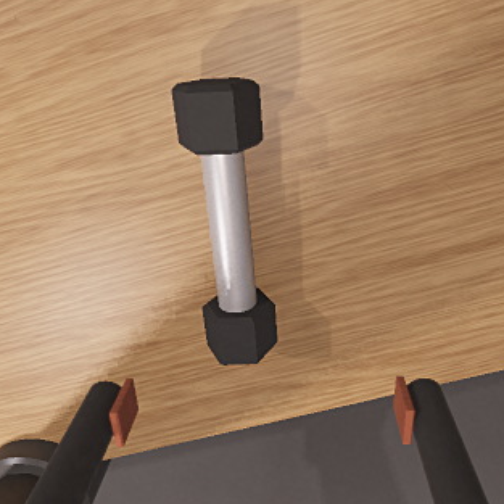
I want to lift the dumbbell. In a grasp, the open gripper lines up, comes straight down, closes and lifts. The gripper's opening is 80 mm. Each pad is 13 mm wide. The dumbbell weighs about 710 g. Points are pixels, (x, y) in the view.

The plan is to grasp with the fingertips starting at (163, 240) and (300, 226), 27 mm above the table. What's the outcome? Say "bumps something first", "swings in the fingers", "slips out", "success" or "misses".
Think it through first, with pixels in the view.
Way in: clear.
The fingers overlap it by 5 mm from their tips.
They meet a corner or a slope.
That's too steep for friction to hold.
Answer: slips out
